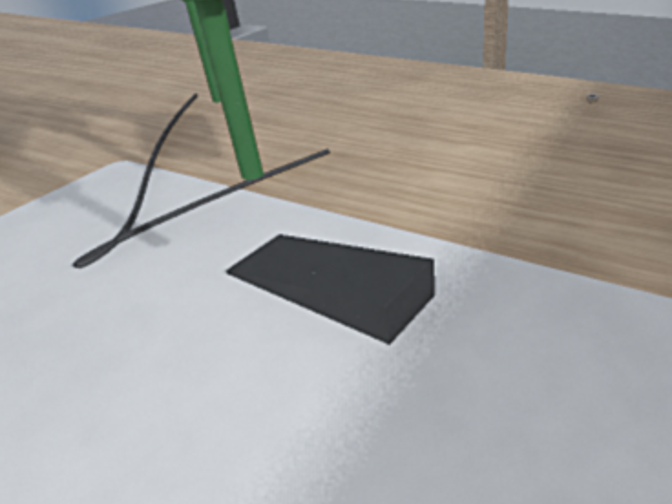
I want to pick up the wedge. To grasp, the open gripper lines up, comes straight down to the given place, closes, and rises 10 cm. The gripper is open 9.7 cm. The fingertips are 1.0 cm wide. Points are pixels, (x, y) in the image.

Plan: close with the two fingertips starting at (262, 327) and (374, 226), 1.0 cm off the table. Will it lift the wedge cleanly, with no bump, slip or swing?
Yes.
